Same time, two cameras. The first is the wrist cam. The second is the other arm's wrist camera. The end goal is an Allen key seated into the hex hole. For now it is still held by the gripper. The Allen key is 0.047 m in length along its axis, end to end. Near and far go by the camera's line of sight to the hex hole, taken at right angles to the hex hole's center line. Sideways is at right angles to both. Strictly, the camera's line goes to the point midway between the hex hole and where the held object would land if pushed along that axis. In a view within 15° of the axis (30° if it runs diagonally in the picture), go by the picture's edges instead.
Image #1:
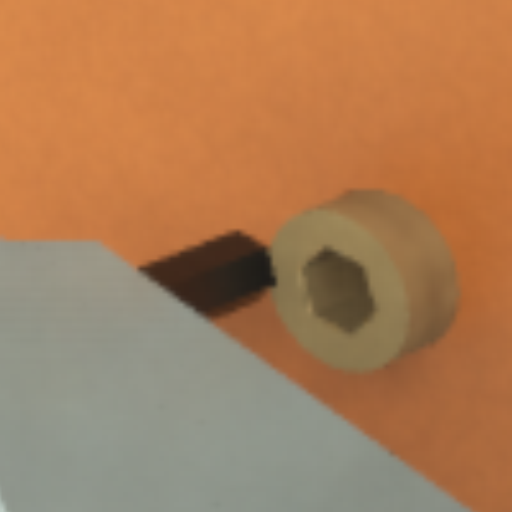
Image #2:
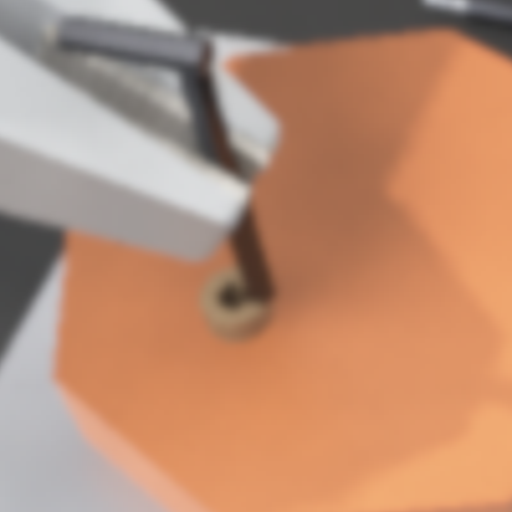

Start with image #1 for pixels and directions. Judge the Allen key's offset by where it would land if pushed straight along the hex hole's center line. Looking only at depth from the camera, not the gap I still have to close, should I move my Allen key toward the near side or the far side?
Toward the near side.
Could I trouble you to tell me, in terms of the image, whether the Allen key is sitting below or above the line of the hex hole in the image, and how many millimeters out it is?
Above, 3 mm
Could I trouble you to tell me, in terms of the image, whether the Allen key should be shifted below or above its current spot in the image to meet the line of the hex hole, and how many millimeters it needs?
Below, 3 mm
